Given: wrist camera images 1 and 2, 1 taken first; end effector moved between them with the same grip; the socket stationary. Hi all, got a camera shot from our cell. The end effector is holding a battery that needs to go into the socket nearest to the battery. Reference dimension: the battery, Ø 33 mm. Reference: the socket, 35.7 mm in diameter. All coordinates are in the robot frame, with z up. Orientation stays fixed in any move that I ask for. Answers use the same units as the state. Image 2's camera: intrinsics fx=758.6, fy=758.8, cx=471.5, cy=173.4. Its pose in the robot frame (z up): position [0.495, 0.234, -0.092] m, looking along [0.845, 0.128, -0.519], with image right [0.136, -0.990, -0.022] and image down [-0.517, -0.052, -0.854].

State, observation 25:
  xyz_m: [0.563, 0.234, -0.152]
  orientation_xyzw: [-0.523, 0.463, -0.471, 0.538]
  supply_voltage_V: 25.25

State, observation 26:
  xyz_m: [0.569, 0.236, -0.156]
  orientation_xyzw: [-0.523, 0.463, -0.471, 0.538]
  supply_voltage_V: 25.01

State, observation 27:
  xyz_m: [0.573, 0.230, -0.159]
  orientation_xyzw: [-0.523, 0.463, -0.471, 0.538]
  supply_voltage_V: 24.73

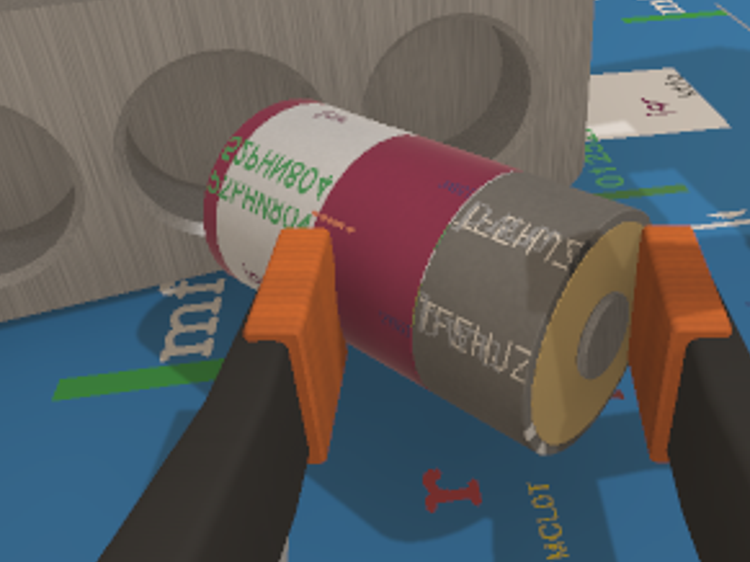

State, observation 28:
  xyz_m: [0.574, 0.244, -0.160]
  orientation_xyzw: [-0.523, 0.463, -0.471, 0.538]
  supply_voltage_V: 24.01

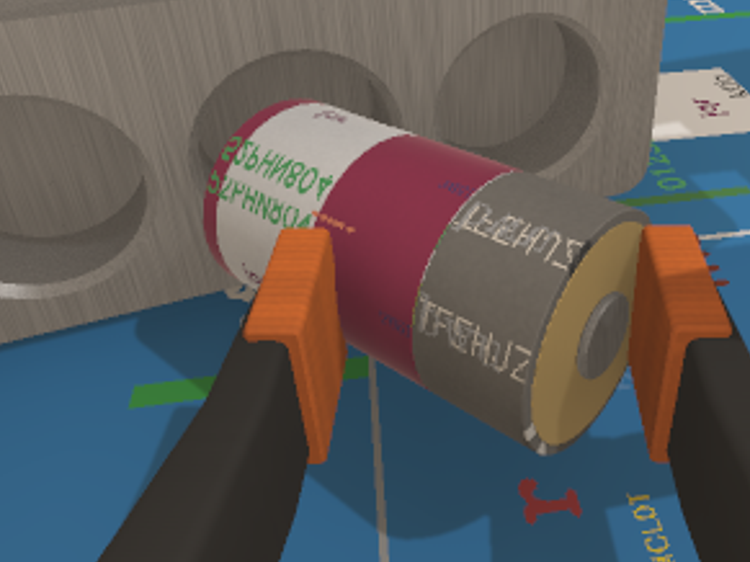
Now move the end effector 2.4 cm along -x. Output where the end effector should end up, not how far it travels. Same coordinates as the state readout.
[0.550, 0.244, -0.160]
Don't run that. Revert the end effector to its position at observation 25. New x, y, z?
[0.563, 0.234, -0.152]
